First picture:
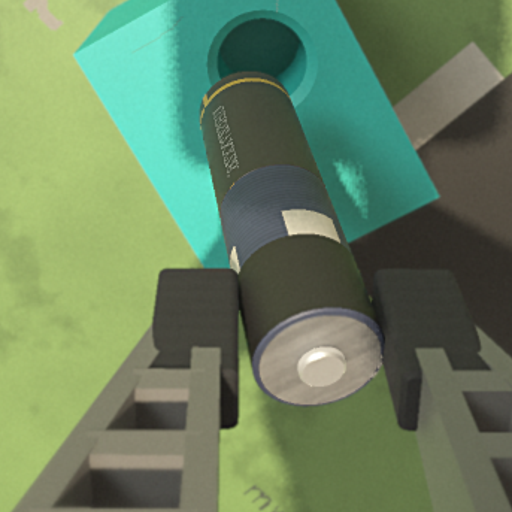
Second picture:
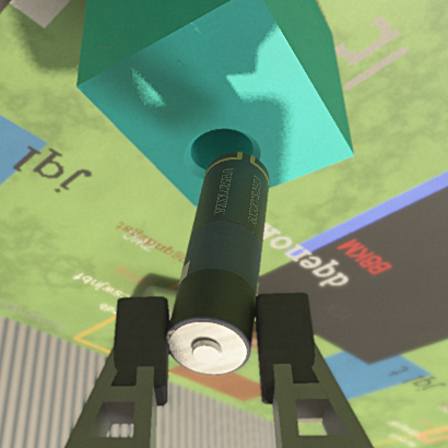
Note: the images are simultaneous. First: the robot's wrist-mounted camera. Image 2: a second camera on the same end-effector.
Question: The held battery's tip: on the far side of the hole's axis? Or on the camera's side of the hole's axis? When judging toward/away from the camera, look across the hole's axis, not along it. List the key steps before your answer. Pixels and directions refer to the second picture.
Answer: The second picture: tip at (236, 179), hole at (222, 156)
The first picture: tip at (245, 111), hole at (262, 64)
Let g be the gap along the axis, d the offset away from the second picture's camera, and s the offset to the right in the second picture
s ≈ 3.1 mm
In the second picture it looks 5.1 mm out along the axis: 0.74 g + 0.68 d - 0.01 s = 5.1
In the first picture it looks 6.6 mm out along the axis: 0.23 g - 0.97 d - 0.11 s = 6.6
Solving: g = 11.1 mm, d = -4.5 mm
Final answer: camera's side
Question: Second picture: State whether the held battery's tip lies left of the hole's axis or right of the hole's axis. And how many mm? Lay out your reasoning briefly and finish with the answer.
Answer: Tip at (236, 179), hole at (222, 156)
Gap along the axis ≈ 11.2 mm
Pushed straight in, it lands at (234, 141)
Its miss has a component of 13.6 px right
Scale that way ≈ 4.33 px/mm
Offset = 13.6 / 4.33 = 3.1 mm
Final answer: right, 3.1 mm
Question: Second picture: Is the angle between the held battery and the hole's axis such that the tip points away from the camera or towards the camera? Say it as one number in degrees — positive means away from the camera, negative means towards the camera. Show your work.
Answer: If it were straight, the held battery would be seen about 50° from end-on
It's seen about 34° from end-on
Its back end leans 50 - 34 = 16° towards the camera, so its tip points away from the camera
Final answer: 16
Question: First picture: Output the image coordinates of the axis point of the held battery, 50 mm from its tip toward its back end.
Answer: (320, 361)
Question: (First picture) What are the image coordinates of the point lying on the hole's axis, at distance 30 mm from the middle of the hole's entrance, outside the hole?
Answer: (270, 116)
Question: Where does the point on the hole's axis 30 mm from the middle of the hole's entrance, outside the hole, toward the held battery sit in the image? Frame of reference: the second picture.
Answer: (226, 262)
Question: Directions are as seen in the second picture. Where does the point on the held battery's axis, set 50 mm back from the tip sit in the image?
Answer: (207, 349)
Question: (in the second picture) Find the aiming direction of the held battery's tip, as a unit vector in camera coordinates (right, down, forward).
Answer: [0.18, -0.69, 0.70]
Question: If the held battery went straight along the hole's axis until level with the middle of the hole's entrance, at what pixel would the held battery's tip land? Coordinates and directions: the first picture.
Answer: (244, 92)
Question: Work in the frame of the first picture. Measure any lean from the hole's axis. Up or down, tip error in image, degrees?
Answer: Up 15°
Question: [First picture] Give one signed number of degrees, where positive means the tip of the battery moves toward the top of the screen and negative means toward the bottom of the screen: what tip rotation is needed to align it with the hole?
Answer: -15
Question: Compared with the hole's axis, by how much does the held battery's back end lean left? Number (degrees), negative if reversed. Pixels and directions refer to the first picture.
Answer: -8
